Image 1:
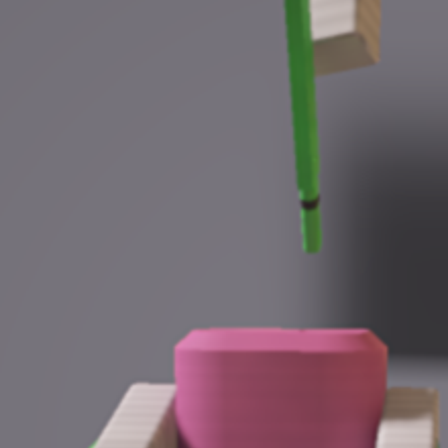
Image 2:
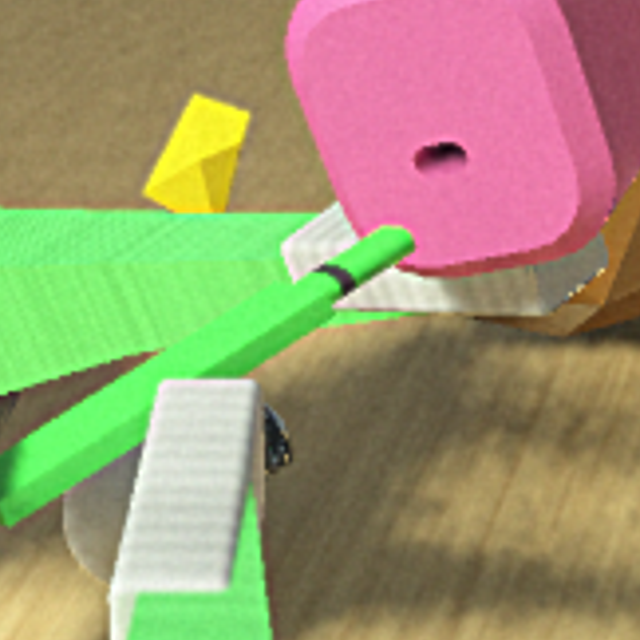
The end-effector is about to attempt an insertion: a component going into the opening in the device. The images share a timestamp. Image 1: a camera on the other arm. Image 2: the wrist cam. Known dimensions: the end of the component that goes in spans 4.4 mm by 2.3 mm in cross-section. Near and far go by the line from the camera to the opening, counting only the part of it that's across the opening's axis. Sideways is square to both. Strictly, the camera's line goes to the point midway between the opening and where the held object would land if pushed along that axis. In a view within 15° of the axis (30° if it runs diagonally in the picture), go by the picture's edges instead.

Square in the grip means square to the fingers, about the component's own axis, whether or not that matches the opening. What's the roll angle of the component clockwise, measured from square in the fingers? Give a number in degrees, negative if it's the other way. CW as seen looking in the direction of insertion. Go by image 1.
-28
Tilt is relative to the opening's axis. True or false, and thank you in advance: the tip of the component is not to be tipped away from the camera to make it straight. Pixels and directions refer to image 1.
True
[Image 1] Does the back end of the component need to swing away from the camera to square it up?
Yes
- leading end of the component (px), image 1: (313, 247)
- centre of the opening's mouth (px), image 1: (301, 331)
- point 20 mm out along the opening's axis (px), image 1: (300, 187)
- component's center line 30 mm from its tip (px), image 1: (299, 31)
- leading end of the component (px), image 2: (399, 238)
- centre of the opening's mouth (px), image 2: (440, 159)
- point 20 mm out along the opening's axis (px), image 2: (353, 265)
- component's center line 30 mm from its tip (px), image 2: (108, 423)
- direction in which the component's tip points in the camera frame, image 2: [0.75, -0.51, 0.42]
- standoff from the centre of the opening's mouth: 11.8 mm
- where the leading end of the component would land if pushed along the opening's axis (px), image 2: (448, 177)
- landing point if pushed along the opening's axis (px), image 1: (313, 331)
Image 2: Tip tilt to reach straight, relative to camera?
25° away from the camera.
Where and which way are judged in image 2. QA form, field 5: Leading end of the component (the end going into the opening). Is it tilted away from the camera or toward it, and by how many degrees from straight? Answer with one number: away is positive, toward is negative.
-25°
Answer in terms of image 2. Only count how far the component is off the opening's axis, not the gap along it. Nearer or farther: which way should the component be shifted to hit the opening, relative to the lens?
Nearer
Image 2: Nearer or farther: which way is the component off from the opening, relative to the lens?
Farther
